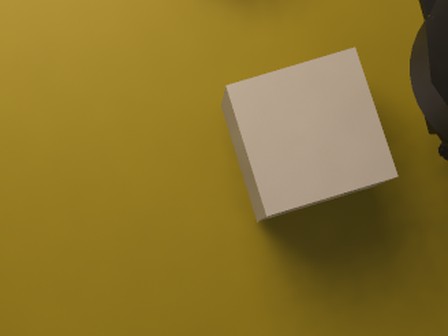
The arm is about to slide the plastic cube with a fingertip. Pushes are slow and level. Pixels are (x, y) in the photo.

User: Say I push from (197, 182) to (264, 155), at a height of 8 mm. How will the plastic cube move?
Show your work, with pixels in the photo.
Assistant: In the photo, it goes mostly right.
The center of mass is at (303, 138). Projected to the push's height, it's at (298, 144).
The push's line passes through the center of mass.
Pushing right, through the center of mass, slides it with almost no turn.
Answer: It slides along with almost no turn.
